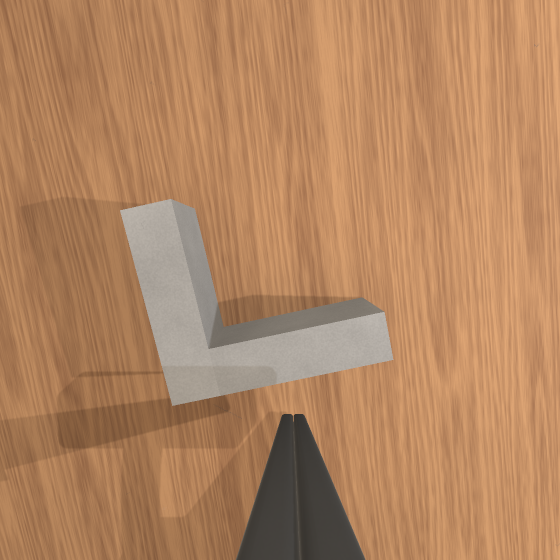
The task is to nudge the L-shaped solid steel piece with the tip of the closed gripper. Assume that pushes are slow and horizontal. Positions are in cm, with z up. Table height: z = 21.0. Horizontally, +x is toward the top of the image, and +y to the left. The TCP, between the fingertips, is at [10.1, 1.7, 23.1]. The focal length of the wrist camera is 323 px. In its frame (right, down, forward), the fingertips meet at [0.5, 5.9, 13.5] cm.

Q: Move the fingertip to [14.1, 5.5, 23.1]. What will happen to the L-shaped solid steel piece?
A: It slides, and turns clockwise by about 20° (seen from above).
